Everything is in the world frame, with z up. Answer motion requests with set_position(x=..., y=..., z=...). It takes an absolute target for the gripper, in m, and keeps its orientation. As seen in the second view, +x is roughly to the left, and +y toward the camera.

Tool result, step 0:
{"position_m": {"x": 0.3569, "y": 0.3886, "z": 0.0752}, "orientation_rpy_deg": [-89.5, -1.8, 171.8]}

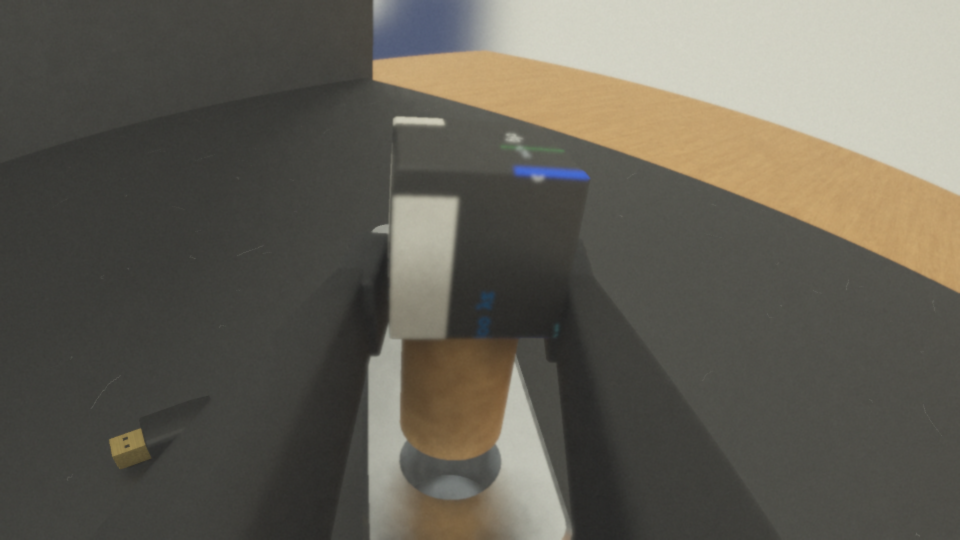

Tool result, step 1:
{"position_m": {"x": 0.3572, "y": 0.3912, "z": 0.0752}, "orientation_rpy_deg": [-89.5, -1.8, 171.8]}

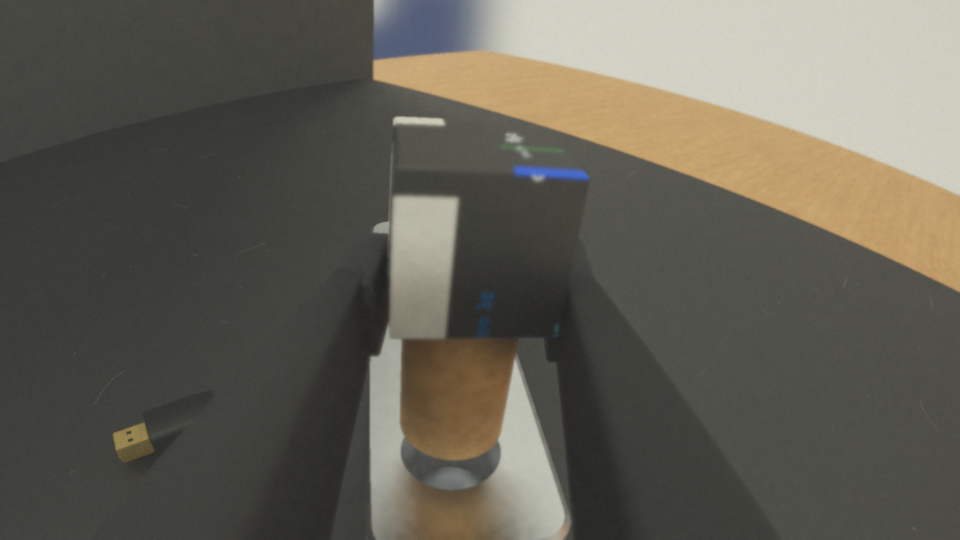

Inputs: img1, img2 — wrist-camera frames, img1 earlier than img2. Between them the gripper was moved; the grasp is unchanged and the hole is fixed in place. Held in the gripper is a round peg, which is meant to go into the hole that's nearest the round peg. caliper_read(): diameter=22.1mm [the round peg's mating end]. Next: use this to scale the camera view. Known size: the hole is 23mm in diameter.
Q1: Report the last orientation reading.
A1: [-89.5, -1.8, 171.8]

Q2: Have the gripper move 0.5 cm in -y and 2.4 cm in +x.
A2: set_position(x=0.3812, y=0.3862, z=0.0752)
